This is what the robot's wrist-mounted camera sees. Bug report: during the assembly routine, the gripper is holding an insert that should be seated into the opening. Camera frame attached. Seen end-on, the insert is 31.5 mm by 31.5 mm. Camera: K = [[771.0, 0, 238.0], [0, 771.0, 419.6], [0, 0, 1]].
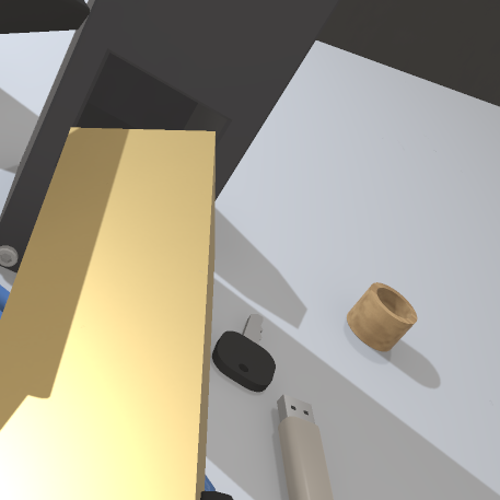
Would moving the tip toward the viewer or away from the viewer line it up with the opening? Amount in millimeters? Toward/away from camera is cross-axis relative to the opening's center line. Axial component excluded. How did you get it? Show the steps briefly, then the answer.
Tip at [147, 193], opening at [141, 143]
Gap along the axis ≈ 41.4 mm
Pushed straight in, it lands at [155, 118]
Its miss has a component of 27.4 px toward the viewer
Scale that way ≈ 3.51 px/mm
Offset = 27.4 / 3.51 = 7.8 mm
Answer: 7.8 mm away

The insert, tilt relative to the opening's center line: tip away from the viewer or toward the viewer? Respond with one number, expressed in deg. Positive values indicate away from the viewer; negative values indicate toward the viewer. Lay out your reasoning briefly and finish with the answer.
Tip at [147, 193]
50 mm back along its center line: [124, 323]
If it were straight, that would be at [134, 323]
The difference has a component of 1.5 px away from the viewer
At about 4.25 px/mm, that's 1.5 / 4.25 = 0.4 mm
Its back end leans asin(0.4 / 50) = 0° that way
Answer: 0

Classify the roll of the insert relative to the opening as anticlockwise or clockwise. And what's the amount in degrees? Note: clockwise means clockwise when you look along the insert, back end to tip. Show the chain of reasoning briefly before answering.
Across its tip, its midline runs from [85, 191] to [210, 194]
Matched to the opening, that would run from [90, 162] to [202, 221]
So it's rolled about 29° anticlockwise
Answer: 29° anticlockwise

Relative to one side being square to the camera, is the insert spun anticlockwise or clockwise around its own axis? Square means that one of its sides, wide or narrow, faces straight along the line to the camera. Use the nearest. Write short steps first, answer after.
Across its tip, its midline runs from [85, 191] to [210, 194]
Square to the camera, that would run from [85, 179] to [208, 206]
So it's rolled about 12° anticlockwise
Answer: anticlockwise

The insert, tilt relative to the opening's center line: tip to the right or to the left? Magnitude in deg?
2° right

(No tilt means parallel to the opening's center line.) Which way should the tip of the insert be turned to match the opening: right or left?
Left

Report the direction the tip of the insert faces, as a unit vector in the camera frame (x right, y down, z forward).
[0.00, -0.70, 0.71]
